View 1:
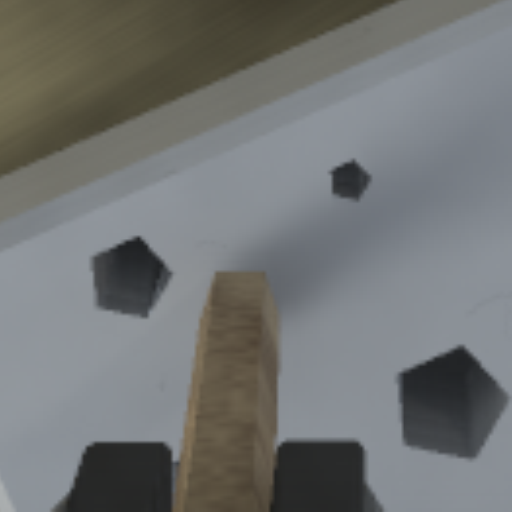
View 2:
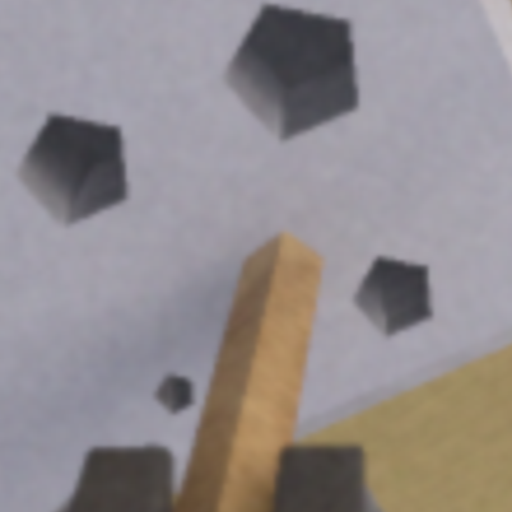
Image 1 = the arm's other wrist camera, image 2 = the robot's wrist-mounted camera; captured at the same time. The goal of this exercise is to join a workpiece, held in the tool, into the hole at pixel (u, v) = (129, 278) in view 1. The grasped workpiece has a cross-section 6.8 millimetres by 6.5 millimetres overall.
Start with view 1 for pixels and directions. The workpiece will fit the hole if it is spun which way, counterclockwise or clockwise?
counterclockwise
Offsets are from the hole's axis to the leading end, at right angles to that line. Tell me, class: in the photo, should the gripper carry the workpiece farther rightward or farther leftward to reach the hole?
It should carry it farther leftward.
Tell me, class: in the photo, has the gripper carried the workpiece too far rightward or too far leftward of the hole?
It has carried it too far rightward.
